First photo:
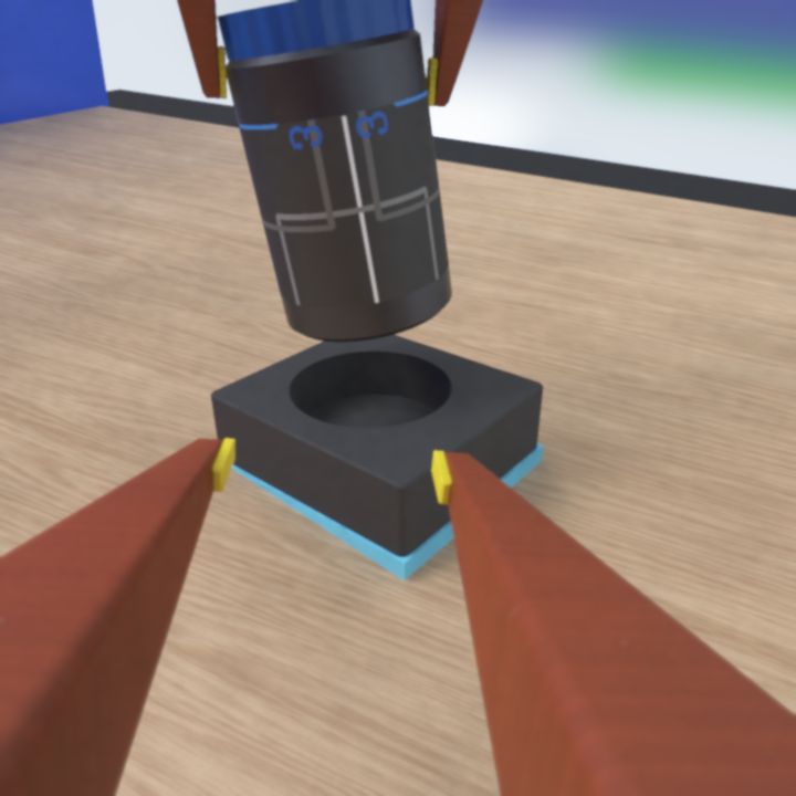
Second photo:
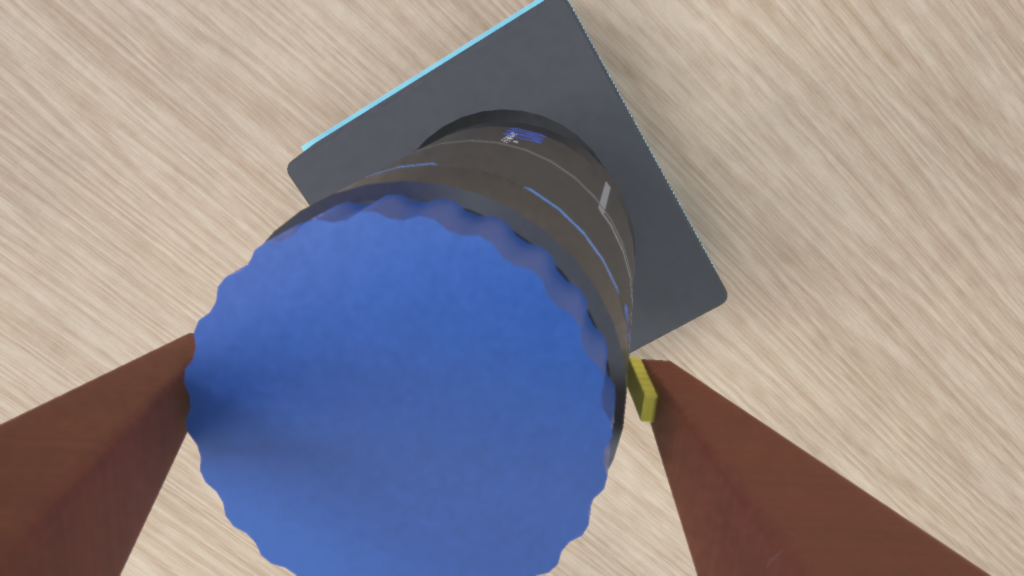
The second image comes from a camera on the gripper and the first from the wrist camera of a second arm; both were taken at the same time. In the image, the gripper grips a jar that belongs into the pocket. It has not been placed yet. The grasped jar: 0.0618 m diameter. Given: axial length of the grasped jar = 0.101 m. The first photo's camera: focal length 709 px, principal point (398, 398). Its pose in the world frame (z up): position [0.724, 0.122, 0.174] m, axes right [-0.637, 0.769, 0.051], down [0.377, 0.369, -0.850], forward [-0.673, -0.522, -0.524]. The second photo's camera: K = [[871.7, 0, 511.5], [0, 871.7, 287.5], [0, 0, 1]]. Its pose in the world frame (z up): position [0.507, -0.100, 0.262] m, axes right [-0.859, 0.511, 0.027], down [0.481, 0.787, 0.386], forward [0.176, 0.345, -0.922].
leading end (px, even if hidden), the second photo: (507, 249)
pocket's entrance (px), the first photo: (370, 385)
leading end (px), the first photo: (370, 307)
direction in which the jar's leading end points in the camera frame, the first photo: [0.15, 0.86, 0.48]
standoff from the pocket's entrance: 0.0314 m
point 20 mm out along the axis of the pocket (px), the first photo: (369, 338)
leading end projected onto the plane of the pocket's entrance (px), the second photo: (509, 217)
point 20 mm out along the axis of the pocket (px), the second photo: (503, 244)
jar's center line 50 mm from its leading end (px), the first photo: (344, 170)
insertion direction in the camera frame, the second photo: [0.01, -0.33, 0.95]
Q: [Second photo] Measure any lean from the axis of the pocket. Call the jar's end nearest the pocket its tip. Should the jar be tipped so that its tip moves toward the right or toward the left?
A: Its tip should move toward the left.
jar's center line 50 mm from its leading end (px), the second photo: (466, 311)
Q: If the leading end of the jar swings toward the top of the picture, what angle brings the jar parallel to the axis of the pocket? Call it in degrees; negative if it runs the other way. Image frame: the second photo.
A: 3
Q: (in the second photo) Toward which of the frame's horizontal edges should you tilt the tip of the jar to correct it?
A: Toward the top edge
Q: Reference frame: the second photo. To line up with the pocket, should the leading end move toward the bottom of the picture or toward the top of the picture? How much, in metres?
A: down, 0.0021 m
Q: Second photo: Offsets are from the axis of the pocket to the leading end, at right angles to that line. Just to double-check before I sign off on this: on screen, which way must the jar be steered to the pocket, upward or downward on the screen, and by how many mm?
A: Downward, 2.1 mm
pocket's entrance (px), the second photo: (504, 224)
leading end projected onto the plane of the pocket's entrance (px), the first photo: (372, 382)
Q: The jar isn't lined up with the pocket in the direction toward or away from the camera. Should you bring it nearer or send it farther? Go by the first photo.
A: Nearer
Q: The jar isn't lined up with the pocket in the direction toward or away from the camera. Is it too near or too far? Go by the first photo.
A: Too far
